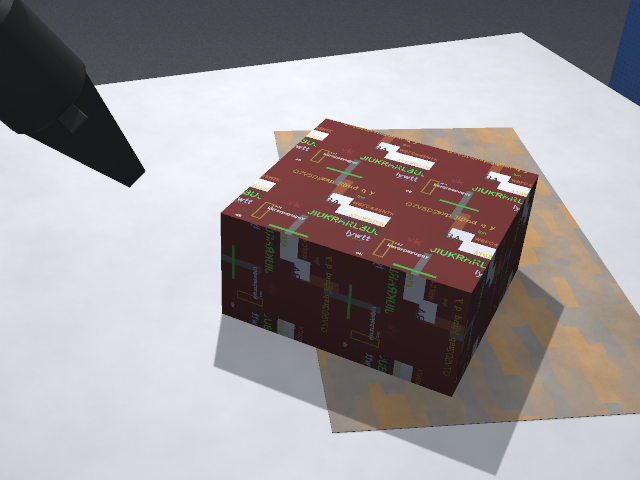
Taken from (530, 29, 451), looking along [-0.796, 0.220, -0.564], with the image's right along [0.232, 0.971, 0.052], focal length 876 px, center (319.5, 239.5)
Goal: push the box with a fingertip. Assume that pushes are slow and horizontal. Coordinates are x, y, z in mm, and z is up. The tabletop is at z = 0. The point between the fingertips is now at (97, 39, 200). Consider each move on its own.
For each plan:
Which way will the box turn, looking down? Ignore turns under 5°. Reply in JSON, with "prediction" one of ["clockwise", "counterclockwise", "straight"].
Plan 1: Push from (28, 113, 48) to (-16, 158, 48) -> {"prediction": "clockwise"}
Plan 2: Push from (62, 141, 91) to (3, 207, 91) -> {"prediction": "straight"}
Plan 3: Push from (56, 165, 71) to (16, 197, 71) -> {"prediction": "straight"}
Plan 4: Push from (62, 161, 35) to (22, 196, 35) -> {"prediction": "straight"}
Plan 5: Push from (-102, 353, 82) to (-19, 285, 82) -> {"prediction": "clockwise"}
